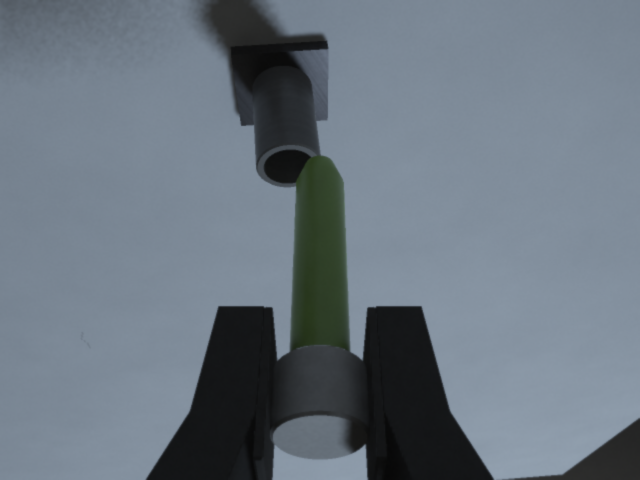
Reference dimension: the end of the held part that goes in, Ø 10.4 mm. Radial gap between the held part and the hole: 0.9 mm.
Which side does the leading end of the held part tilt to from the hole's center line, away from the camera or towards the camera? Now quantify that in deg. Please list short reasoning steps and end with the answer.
If it were straight, the held part would be seen about 49° from end-on
It's seen about 40° from end-on
Its rear end leans 49 - 40 = 9° towards the camera, so its leading end points away from the camera
=> Away, 9 deg
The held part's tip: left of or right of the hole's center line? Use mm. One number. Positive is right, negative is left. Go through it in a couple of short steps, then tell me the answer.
Leading end at (320, 166), hole at (289, 167)
Gap along the axis ≈ 7.4 mm
Pushed straight in, it lands at (316, 142)
Its miss has a component of 30.3 px right
Scale that way ≈ 4.27 px/mm
Offset = 30.3 / 4.27 = 7.1 mm
=> 7.1
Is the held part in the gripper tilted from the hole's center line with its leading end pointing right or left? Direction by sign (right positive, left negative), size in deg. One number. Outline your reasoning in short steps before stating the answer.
Leading end at (320, 166)
50 mm back along its center line: (320, 357)
If it were straight, that would be at (346, 377)
The difference has a component of 24.5 px left
At about 5.78 px/mm, that's 24.5 / 5.78 = 4.2 mm
Its rear end leans asin(4.2 / 50) = 5° that way, so its leading end points right
=> 5
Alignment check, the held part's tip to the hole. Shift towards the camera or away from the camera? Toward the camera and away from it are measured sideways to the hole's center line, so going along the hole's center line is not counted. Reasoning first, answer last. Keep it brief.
Leading end at (320, 166), hole at (289, 167)
Gap along the axis ≈ 7.4 mm
Pushed straight in, it lands at (316, 142)
Its miss has a component of 21.3 px towards the camera
Scale that way ≈ 2.92 px/mm
Offset = 21.3 / 2.92 = 7.3 mm
=> Away
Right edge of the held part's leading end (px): (334, 166)
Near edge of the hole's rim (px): (286, 149)
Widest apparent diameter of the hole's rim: 51 px
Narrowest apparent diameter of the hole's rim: 34 px
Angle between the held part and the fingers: 0 deg
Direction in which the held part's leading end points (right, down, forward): [0.00, -0.72, 0.69]
